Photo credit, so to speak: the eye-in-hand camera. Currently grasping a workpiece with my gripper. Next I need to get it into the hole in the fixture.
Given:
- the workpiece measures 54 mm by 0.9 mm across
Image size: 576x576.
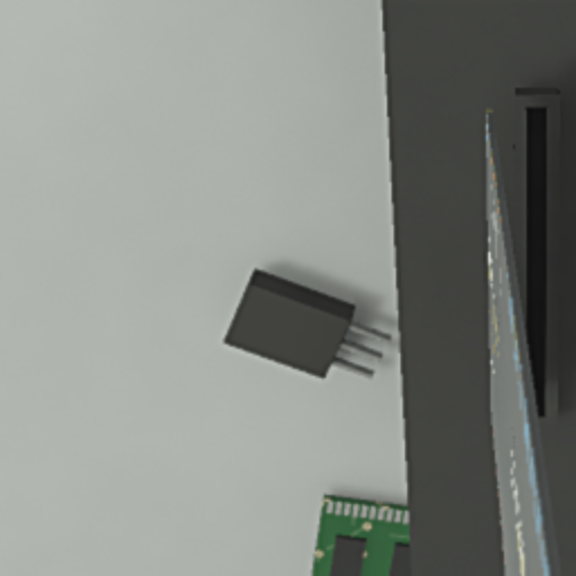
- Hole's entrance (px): [536, 271]
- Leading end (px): [491, 269]
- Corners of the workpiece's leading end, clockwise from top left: [485, 117], [492, 117], [496, 404], [490, 404]
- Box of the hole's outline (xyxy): [525, 106, 547, 417]
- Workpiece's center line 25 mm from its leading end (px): [503, 379]
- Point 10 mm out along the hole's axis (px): [537, 307]
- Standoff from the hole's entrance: 5 mm
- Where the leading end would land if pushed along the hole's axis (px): [492, 253]
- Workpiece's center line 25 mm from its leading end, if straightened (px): [485, 375]
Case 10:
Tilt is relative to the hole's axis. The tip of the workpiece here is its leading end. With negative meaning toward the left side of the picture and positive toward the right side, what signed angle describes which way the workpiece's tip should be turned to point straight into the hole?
+5°
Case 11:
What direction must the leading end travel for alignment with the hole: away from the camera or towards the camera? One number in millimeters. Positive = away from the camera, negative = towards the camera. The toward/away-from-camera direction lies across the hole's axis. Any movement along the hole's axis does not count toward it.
3
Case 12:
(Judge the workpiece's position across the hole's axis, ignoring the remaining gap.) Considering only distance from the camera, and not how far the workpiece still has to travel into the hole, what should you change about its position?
Move it farther from the camera
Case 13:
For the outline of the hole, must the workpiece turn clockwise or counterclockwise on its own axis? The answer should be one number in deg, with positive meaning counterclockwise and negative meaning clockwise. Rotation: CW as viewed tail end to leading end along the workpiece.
0
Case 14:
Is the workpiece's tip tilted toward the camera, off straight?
Yes.
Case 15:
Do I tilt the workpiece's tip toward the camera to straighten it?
No.
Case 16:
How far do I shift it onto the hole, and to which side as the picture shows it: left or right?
7 mm to the right
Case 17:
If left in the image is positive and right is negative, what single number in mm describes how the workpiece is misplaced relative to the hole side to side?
+7 mm
